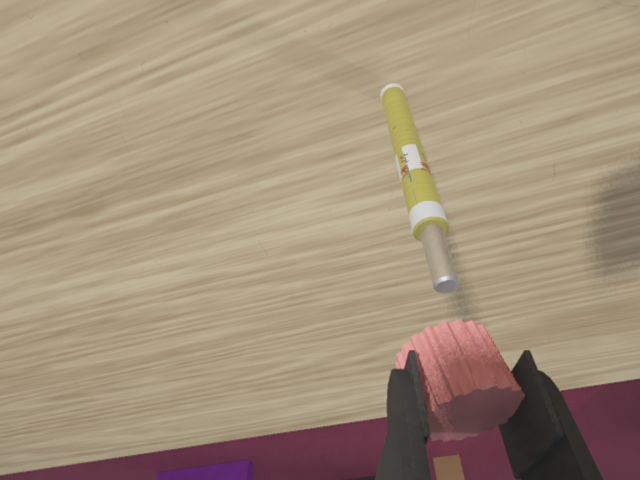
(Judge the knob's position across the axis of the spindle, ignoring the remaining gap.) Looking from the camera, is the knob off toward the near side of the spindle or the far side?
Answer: Far side

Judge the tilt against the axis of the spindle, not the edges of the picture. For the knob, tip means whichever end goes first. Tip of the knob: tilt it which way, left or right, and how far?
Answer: 10° to the right

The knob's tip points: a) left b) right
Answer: a

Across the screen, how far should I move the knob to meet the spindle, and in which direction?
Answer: 5 mm to the right

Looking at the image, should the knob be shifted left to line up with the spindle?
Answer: No

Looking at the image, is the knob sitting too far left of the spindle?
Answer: Yes
